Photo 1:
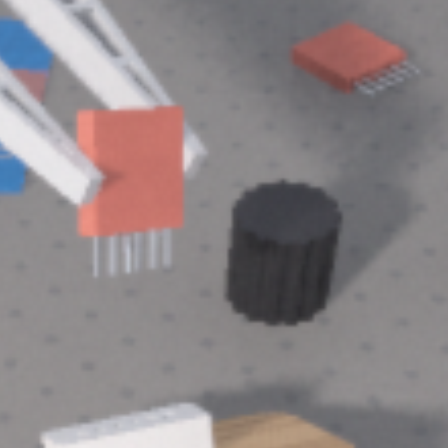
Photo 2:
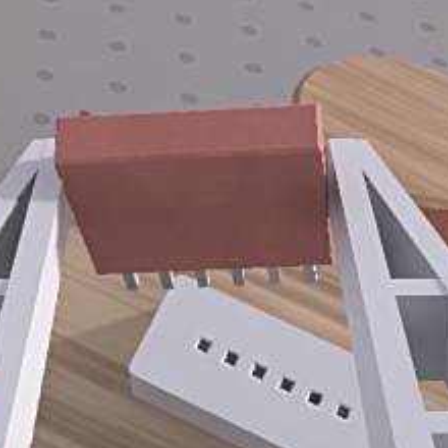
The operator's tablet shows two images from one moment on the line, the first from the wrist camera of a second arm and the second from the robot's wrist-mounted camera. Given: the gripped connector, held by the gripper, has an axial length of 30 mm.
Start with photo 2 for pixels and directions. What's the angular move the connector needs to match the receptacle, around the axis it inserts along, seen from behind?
26.0 degrees clockwise
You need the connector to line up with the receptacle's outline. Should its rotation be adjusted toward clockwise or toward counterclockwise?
It should be adjusted toward clockwise.
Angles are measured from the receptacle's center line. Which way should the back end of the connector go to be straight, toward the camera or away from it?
Toward the camera, by 2.8°.
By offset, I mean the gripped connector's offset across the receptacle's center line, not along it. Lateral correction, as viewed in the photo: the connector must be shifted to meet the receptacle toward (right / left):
Right
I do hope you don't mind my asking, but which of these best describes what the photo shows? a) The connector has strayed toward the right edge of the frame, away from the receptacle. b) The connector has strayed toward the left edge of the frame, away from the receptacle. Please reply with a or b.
b
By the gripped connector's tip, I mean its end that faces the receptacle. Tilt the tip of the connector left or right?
Left
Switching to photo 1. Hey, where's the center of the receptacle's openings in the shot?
(125, 424)
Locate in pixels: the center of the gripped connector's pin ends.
(132, 271)
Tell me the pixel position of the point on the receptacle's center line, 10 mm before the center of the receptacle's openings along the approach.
(118, 374)
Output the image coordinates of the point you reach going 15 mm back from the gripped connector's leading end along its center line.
(131, 191)
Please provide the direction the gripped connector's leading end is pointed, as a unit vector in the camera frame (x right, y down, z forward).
[0.04, 0.96, 0.28]
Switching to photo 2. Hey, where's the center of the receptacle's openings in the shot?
(272, 378)
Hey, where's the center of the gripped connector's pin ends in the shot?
(221, 281)
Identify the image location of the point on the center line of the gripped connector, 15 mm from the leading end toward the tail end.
(205, 213)
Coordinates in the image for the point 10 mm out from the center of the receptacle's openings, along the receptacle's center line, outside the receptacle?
(276, 350)
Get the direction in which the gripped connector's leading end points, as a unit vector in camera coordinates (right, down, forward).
[0.11, 0.57, 0.82]
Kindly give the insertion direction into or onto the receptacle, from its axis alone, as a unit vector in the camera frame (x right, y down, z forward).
[0.00, 0.52, 0.86]
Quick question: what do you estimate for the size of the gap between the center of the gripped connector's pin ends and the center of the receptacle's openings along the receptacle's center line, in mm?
29
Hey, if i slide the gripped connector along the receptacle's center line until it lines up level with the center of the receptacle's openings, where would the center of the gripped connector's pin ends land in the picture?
(218, 370)
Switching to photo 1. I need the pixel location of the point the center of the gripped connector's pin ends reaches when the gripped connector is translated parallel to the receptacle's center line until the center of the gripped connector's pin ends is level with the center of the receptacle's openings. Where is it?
(151, 416)
